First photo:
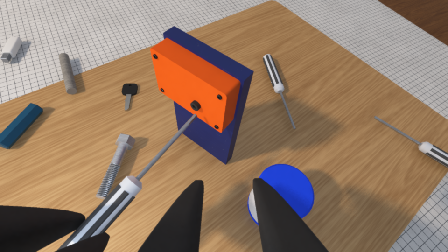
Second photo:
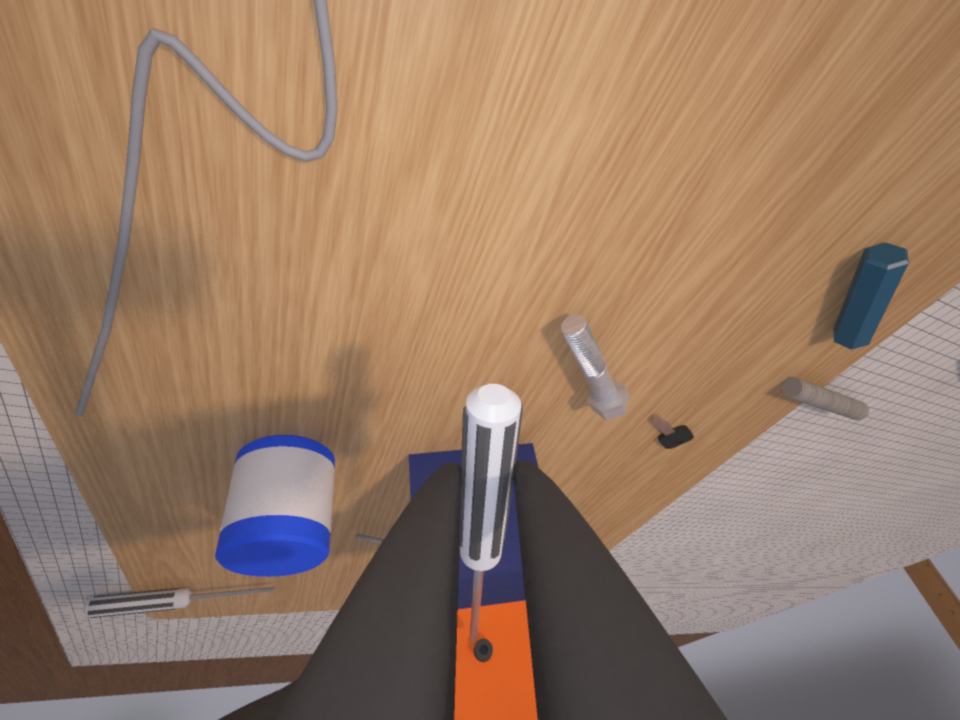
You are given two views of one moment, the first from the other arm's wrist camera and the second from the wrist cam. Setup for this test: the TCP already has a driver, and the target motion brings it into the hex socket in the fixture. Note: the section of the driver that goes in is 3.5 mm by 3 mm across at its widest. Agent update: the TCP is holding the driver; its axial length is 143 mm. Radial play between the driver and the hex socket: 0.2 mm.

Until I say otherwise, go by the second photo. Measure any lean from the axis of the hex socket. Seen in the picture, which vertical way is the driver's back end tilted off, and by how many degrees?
Up, 11°
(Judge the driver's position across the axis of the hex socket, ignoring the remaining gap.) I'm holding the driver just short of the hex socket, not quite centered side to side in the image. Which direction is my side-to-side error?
Leftward.
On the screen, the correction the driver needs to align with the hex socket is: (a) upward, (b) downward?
(b) downward
